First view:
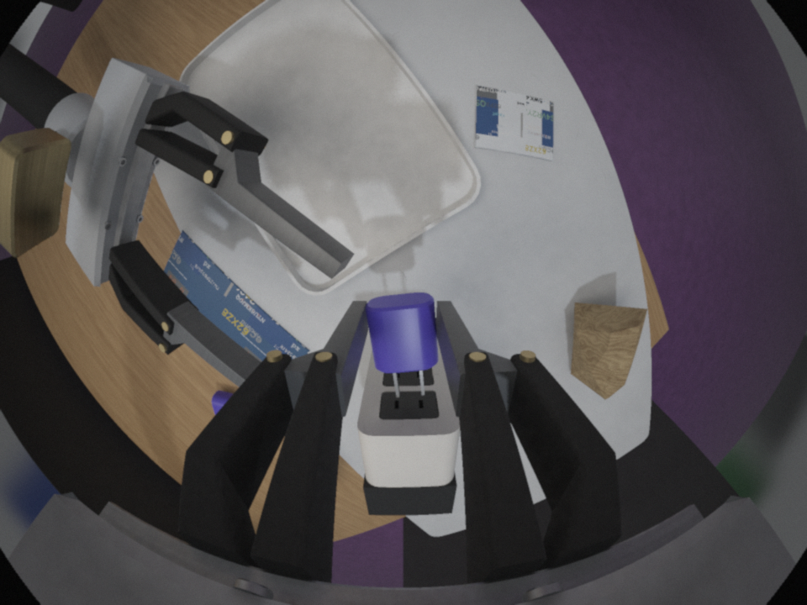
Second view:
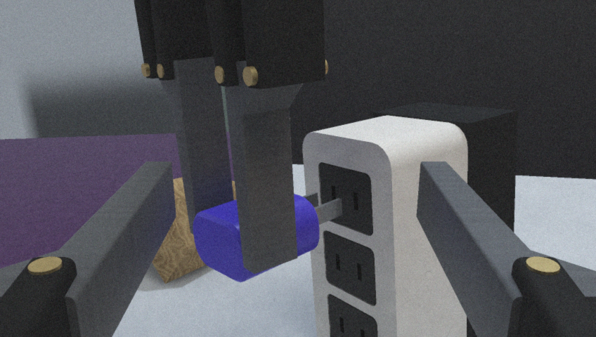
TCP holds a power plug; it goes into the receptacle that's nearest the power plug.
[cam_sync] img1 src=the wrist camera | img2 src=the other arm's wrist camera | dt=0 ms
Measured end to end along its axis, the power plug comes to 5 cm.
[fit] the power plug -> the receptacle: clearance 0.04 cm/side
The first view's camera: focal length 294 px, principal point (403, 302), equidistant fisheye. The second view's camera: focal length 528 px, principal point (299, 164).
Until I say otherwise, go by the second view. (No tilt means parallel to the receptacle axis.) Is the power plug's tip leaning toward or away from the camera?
It's leaning away from the camera.
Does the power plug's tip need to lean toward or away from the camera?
It needs to lean toward the camera.
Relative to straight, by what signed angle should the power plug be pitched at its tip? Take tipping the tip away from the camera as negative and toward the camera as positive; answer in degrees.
+4°
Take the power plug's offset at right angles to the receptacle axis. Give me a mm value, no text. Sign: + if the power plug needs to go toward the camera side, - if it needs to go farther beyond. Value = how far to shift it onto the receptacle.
1.0
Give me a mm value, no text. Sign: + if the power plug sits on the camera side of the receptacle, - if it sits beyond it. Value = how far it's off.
-1.0
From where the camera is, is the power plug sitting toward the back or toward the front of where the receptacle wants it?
back
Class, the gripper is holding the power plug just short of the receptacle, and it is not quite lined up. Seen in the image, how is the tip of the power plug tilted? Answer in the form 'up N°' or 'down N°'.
up 3°
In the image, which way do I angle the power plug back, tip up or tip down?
Tip down
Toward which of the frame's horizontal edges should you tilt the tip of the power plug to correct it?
Toward the bottom edge
